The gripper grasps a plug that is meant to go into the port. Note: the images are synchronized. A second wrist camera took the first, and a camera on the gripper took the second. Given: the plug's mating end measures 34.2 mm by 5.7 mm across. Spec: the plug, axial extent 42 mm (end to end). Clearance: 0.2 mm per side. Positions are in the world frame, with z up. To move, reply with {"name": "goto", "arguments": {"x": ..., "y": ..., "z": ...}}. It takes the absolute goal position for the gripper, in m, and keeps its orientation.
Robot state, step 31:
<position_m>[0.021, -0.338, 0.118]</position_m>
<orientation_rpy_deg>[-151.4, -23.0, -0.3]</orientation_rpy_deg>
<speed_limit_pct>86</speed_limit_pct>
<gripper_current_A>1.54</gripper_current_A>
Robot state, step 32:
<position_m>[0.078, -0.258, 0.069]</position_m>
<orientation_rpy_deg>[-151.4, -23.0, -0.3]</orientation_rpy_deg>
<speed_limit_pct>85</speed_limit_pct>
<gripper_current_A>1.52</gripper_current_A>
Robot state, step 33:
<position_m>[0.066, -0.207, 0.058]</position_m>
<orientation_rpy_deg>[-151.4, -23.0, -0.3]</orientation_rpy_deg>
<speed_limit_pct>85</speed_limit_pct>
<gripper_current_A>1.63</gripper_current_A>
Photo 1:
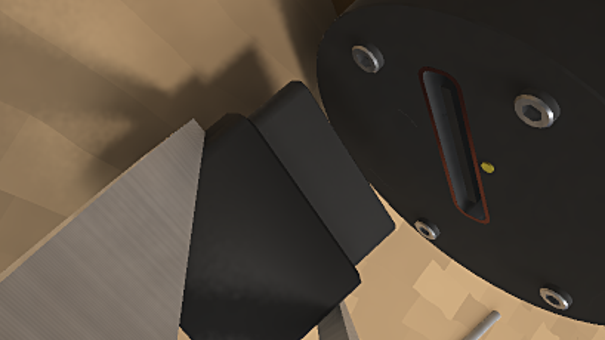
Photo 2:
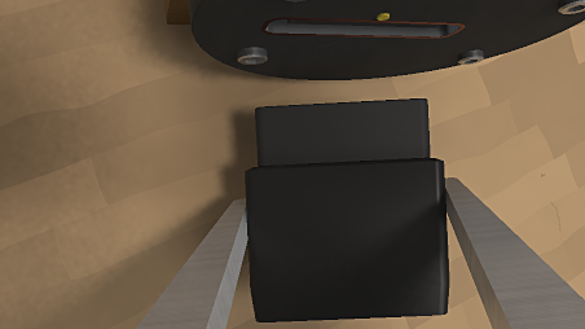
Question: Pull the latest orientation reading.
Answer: [-151.4, -23.0, -0.3]

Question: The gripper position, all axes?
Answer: [0.066, -0.207, 0.058]

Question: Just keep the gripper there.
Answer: {"name": "goto", "arguments": {"x": 0.066, "y": -0.207, "z": 0.058}}
